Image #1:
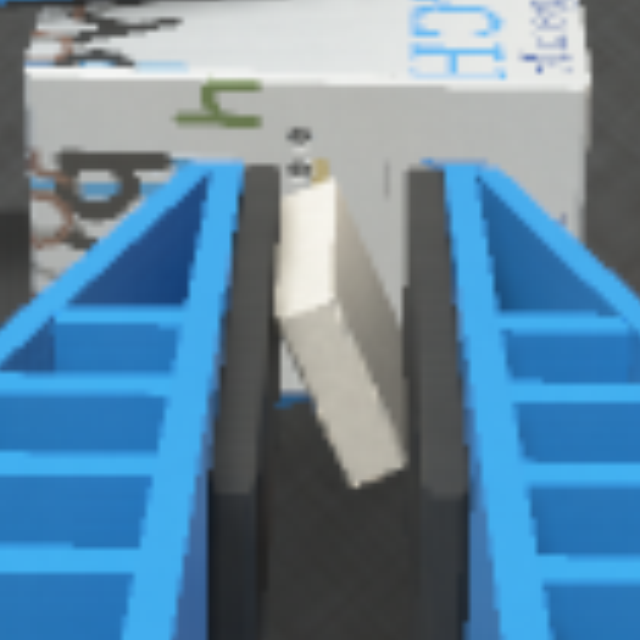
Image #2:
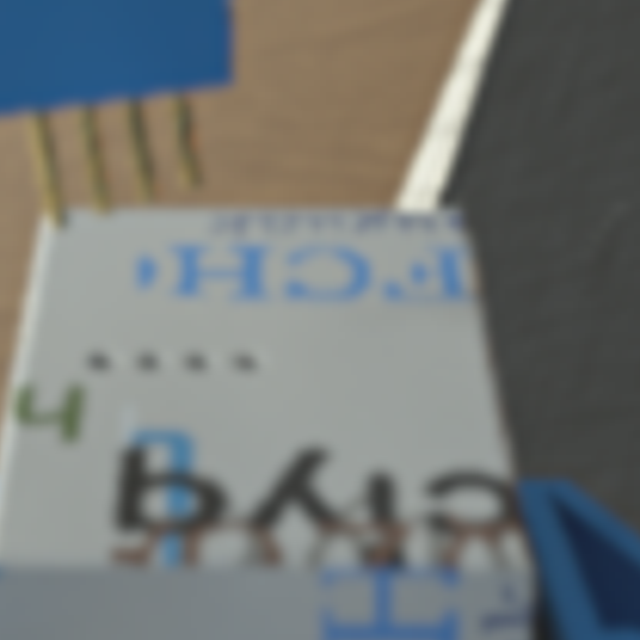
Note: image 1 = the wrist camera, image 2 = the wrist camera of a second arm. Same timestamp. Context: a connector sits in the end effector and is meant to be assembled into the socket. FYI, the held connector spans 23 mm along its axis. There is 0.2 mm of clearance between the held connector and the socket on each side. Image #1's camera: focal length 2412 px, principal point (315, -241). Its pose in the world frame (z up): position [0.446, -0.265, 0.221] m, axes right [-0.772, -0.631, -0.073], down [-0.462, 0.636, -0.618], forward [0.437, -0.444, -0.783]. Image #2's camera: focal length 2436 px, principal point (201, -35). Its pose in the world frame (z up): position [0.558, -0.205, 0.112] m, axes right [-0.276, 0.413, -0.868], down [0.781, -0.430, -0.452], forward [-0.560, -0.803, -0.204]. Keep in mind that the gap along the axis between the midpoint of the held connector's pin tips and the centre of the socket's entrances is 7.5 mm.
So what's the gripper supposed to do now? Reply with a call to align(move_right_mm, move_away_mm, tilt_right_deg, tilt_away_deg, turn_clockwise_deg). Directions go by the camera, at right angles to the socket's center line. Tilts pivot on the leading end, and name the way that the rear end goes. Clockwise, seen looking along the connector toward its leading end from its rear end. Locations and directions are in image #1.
align(-3.0, 2.8, -1, 8, 23)
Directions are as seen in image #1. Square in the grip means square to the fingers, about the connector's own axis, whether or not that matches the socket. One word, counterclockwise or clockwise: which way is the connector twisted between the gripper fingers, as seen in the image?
counterclockwise
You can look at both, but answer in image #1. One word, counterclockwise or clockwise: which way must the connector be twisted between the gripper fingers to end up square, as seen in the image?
clockwise
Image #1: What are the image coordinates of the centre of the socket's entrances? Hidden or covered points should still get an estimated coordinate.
(299, 188)
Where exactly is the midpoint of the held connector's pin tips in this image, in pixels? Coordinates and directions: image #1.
(344, 216)
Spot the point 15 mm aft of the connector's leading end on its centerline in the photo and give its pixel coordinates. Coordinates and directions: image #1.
(342, 326)
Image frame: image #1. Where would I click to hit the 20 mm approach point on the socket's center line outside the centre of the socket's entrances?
(284, 370)
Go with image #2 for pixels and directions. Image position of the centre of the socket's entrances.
(175, 361)
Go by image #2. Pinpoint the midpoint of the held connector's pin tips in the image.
(126, 205)
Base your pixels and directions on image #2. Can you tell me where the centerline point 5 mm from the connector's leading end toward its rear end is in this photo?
(110, 117)
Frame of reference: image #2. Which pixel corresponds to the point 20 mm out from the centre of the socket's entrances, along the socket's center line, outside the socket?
(172, 3)
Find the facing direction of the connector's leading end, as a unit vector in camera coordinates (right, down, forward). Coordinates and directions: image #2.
[0.15, 0.94, 0.31]
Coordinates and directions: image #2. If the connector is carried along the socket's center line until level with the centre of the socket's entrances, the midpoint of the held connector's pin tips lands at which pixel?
(128, 332)
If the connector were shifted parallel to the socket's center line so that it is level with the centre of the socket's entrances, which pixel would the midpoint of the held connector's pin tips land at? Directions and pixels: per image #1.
(347, 154)
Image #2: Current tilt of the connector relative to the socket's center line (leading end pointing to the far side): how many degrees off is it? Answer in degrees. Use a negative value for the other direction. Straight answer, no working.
-1.6
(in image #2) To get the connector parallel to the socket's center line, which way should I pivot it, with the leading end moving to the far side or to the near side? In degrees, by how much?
1.6° to the far side
